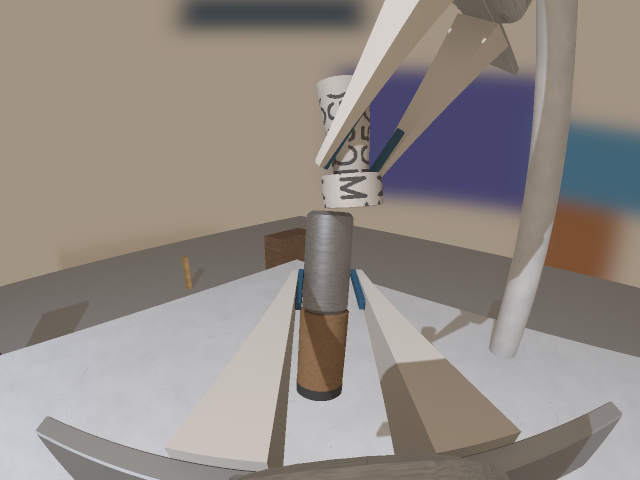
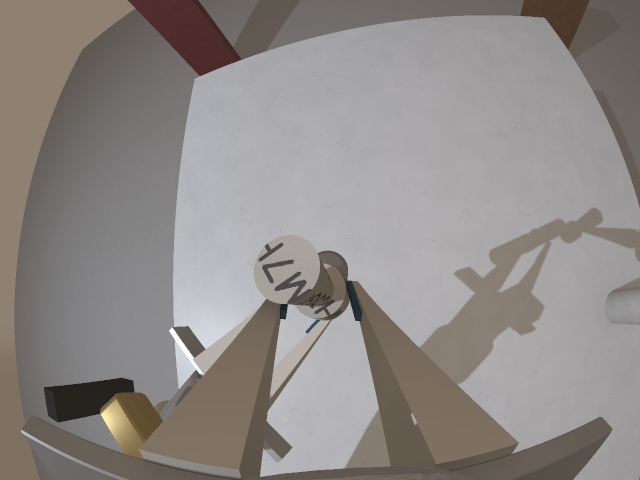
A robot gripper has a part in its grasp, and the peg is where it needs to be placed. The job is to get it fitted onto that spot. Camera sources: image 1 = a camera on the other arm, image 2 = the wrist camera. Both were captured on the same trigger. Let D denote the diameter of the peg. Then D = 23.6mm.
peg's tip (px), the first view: (330, 212)
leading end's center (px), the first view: (353, 205)
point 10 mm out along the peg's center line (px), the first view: (331, 192)
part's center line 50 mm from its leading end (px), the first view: (344, 100)
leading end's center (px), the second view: (325, 295)
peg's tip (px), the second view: (327, 269)
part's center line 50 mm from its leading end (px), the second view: (293, 273)
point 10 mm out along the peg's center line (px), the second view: (326, 264)
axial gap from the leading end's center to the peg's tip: 3 mm
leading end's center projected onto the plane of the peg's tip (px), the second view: (325, 296)
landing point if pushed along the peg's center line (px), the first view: (353, 212)
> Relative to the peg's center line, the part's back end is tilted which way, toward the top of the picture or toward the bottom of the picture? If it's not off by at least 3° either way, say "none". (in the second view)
none
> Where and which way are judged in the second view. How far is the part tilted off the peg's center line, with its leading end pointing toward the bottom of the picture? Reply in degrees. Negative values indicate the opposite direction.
0
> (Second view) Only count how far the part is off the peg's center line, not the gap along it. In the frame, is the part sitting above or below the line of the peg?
Below
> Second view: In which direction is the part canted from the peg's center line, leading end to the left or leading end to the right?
right
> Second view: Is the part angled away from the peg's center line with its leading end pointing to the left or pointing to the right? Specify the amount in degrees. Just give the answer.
right, 11°
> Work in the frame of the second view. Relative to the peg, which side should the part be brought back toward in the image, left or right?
Right
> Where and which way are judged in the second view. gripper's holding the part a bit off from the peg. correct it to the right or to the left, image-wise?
to the right
